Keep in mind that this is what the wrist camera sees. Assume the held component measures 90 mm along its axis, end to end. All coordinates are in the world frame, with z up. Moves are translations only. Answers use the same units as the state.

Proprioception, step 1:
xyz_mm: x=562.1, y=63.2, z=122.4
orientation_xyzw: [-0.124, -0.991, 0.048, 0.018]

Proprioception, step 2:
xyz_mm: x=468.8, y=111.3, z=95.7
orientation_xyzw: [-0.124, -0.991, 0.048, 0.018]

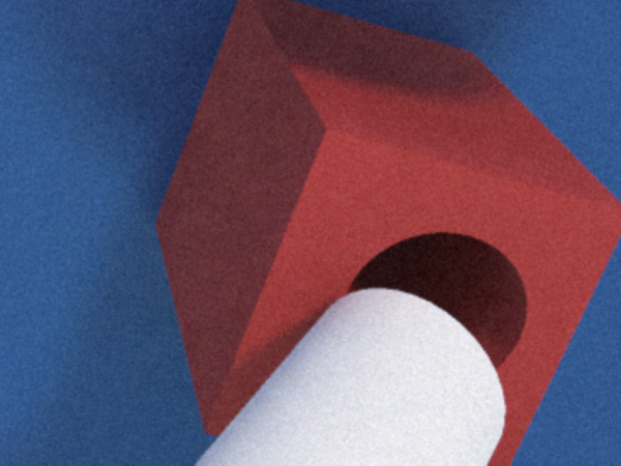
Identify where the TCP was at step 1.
x=562.1, y=63.2, z=122.4
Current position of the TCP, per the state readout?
x=468.8, y=111.3, z=95.7
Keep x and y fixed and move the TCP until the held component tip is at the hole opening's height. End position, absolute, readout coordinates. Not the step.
x=468.8, y=111.3, z=90.1
